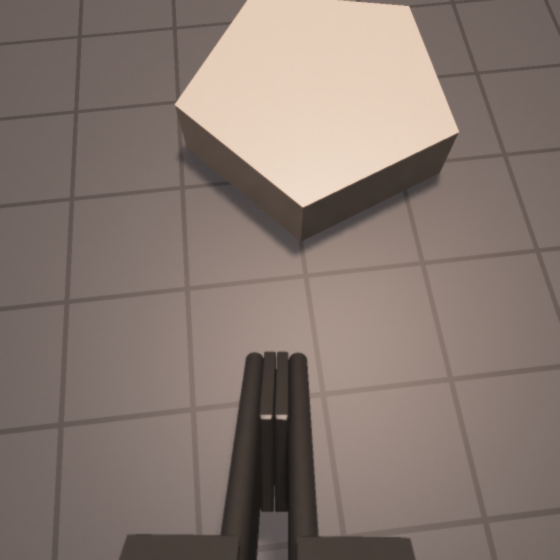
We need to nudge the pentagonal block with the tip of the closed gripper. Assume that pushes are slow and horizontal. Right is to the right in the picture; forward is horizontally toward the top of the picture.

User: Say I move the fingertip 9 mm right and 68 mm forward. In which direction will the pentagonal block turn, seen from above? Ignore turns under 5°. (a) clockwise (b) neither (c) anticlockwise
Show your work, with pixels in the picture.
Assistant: The push goes from [276, 394] to [311, 142].
In the picture, it goes mostly up.
The center of mass is at [317, 105].
The push's line passes through the center of mass.
Pushing up, through the center of mass, slides it with almost no turn.
Answer: b

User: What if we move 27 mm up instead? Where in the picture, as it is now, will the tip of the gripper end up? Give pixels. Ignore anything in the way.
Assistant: [274, 365]

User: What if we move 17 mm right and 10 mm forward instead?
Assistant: [353, 349]

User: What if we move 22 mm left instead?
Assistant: [178, 394]
